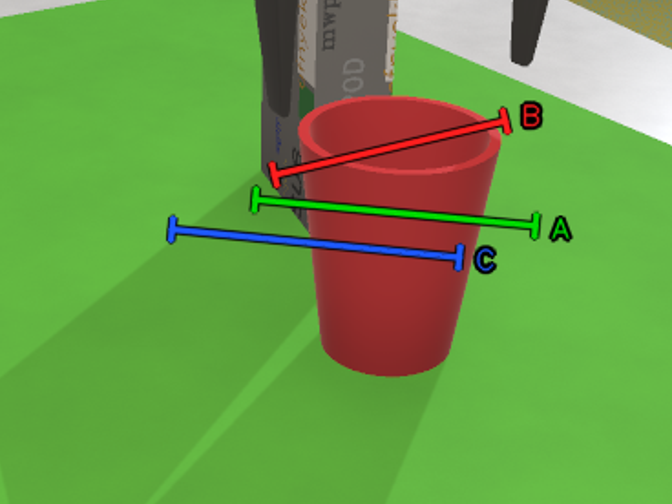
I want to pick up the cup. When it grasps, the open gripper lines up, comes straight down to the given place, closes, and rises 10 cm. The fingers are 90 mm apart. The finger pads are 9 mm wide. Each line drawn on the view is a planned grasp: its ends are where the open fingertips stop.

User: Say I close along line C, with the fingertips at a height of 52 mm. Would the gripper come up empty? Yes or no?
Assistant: Yes
